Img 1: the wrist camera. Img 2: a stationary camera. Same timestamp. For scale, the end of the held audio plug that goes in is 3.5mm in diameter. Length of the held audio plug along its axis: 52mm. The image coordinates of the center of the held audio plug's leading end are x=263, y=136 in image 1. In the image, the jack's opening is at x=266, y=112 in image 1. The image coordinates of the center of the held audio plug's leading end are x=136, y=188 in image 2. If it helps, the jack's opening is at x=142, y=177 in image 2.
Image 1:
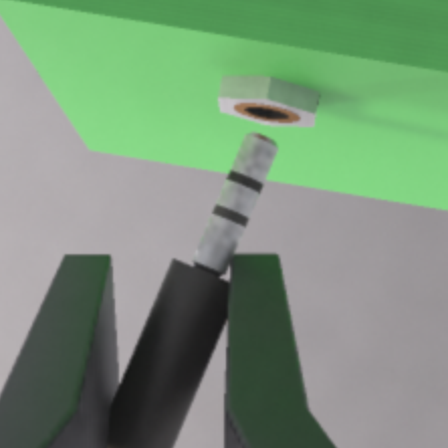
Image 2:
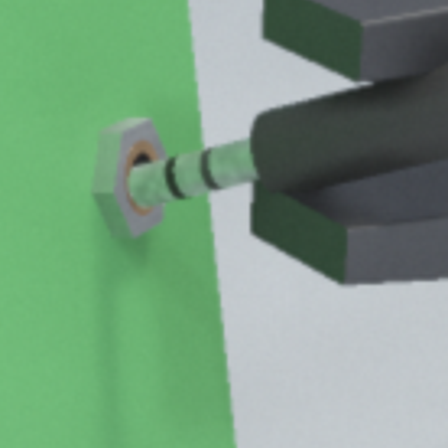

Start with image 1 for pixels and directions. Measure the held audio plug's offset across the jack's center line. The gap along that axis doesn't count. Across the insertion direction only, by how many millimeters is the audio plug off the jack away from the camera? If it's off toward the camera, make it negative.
+3.8 mm
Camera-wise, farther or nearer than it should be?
Farther
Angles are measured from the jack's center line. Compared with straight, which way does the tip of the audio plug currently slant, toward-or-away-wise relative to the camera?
Toward the camera
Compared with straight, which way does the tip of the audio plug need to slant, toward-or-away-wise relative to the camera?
Away from the camera
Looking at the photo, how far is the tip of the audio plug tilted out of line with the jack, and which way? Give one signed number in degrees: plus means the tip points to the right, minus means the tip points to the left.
13°
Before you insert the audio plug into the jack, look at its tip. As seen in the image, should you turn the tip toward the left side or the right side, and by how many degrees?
The left side, 13 degrees
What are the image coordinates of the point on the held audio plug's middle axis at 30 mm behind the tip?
x=141, y=427
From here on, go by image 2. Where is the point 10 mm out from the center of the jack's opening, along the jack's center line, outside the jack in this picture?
x=249, y=178
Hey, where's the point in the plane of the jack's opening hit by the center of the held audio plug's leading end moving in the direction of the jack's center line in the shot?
x=121, y=188
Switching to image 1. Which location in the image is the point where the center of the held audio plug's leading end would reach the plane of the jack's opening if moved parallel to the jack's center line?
x=266, y=122
